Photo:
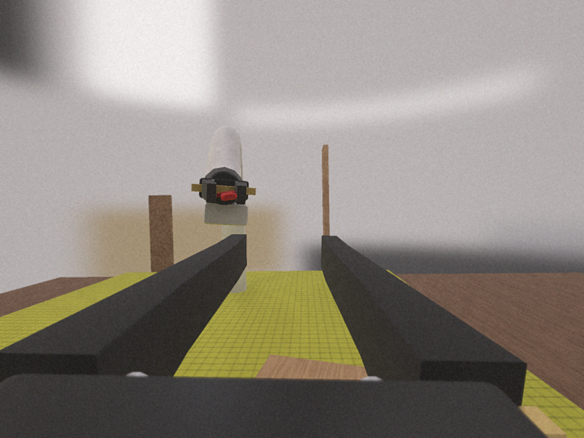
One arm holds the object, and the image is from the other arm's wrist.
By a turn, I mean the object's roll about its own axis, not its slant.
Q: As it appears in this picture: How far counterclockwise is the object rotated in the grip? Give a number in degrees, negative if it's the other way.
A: 13

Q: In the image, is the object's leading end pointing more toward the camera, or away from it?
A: Toward
